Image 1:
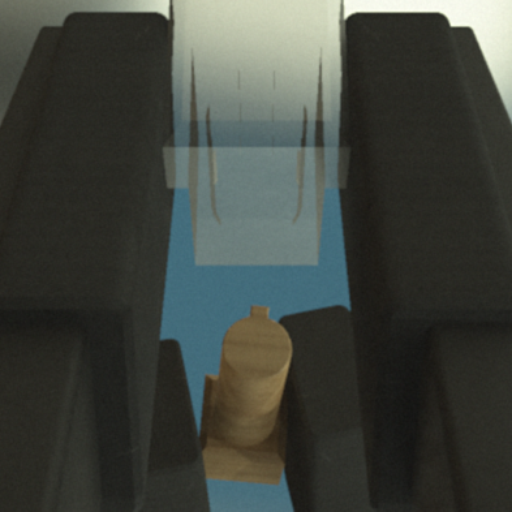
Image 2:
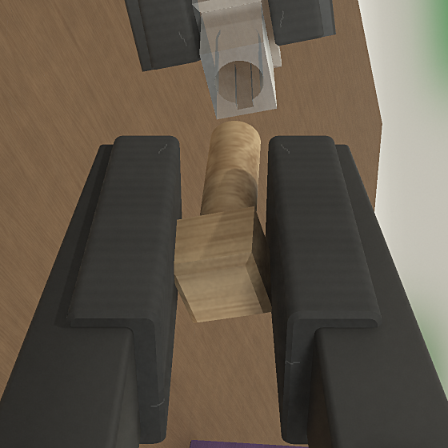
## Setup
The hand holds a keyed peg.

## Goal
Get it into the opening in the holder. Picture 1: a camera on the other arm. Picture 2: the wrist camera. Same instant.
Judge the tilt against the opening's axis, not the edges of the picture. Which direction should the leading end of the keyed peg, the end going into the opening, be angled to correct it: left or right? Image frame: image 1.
left
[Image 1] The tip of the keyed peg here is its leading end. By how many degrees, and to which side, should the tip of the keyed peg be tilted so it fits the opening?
4° to the left
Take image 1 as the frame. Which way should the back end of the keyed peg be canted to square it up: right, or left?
It should be canted right.
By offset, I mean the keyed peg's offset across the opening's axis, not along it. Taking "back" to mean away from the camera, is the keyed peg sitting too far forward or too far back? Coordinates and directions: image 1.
too far forward
